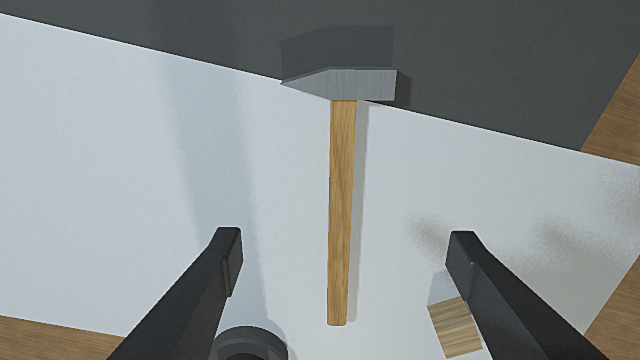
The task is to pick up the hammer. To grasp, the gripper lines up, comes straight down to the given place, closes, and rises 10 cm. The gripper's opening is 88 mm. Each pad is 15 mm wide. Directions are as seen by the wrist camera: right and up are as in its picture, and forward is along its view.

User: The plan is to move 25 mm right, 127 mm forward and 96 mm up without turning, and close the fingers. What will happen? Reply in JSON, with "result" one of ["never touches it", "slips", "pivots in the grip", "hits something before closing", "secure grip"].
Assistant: {"result": "hits something before closing"}

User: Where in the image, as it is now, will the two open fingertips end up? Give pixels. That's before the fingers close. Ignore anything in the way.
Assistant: (309, 93) and (422, 94)

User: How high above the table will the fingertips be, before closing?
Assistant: 14 mm

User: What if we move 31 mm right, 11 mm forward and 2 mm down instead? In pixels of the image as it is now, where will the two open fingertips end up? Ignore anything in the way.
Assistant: (314, 246) and (506, 249)

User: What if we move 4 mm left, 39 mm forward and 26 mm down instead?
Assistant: (250, 279) and (413, 282)
